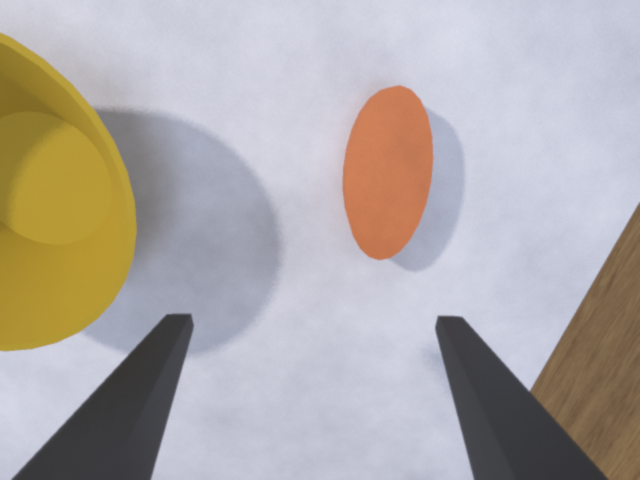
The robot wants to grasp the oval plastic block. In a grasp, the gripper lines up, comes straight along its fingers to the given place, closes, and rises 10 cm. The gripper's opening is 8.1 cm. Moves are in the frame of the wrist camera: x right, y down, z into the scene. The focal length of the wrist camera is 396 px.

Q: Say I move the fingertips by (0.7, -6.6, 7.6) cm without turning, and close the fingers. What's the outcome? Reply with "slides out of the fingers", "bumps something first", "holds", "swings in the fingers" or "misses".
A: bumps something first
